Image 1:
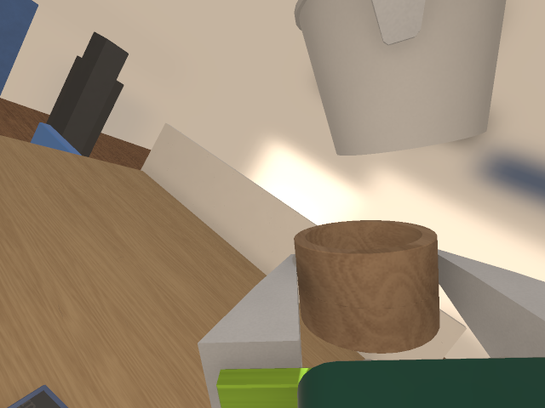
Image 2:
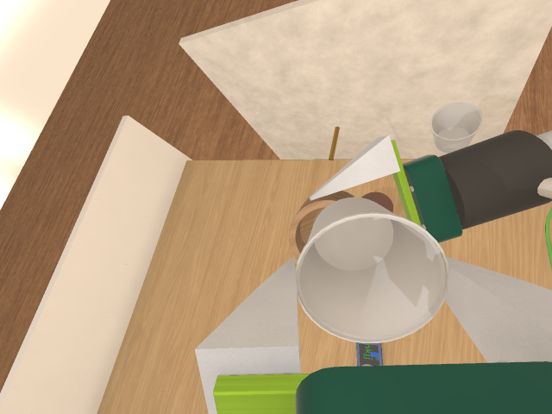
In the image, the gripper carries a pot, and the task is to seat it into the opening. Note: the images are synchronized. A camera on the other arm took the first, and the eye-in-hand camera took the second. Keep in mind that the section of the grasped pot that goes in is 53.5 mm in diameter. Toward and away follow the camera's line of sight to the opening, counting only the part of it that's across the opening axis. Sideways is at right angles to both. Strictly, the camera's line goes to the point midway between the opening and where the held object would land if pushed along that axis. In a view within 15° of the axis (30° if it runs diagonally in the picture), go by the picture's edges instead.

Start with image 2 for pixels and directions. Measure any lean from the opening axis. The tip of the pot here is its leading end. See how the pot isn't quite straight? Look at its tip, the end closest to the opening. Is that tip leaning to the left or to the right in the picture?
Left
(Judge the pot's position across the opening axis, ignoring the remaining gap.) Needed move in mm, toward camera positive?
-23.7 mm
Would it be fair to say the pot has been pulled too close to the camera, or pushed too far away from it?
pulled
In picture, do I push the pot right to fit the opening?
No
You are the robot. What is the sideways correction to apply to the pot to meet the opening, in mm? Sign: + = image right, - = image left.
-16.9 mm
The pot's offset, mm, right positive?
16.9 mm
